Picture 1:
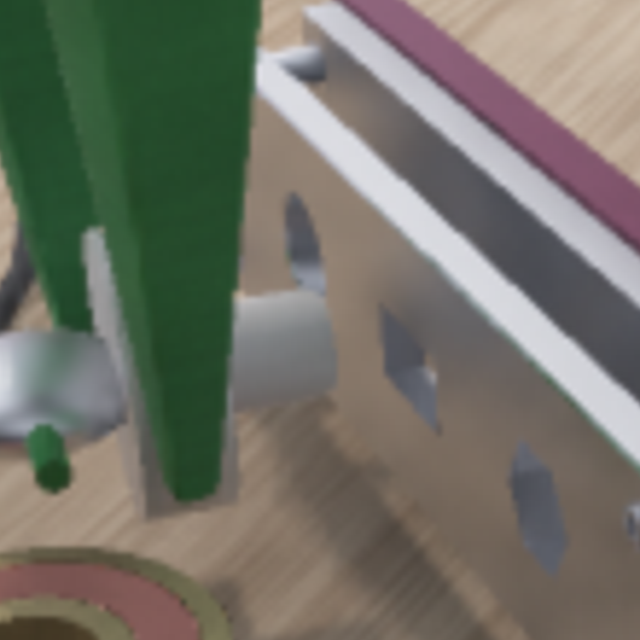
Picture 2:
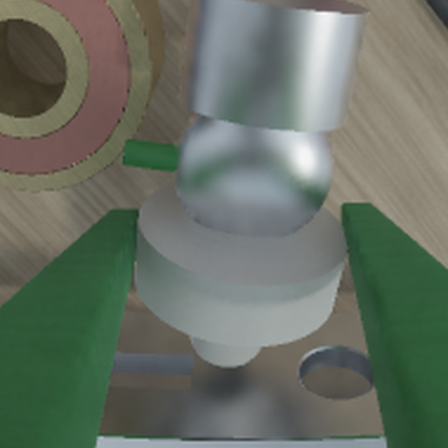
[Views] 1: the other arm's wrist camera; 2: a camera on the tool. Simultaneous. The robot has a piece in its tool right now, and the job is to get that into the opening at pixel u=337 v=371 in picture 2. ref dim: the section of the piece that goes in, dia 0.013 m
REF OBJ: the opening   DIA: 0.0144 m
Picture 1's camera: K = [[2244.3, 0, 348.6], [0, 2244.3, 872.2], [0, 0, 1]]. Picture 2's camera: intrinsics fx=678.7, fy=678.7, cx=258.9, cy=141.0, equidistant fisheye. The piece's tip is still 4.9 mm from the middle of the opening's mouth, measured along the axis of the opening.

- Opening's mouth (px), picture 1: (302, 251)
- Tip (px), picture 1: (326, 341)
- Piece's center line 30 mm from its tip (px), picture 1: (80, 385)
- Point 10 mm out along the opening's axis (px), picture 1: (228, 269)
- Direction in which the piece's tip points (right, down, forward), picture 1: [0.97, -0.21, 0.13]
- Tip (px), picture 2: (224, 346)
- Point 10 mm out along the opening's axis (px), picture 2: (342, 329)
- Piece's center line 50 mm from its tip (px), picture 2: (267, 82)
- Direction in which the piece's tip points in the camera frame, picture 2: [-0.15, 0.91, 0.38]
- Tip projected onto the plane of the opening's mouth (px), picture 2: (225, 366)
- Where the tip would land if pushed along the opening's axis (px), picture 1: (364, 331)
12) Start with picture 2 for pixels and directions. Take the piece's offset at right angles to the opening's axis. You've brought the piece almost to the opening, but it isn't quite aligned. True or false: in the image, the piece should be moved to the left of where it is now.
False
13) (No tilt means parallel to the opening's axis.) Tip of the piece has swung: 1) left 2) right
1
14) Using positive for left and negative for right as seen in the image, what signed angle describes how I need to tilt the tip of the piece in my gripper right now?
-8°
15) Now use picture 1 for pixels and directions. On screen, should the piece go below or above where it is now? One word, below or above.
above
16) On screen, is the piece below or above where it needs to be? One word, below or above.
below
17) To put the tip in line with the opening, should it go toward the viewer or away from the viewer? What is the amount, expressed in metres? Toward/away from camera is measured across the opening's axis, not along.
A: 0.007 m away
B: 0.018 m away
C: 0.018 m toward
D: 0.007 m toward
B
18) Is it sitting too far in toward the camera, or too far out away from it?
Too far in toward the camera
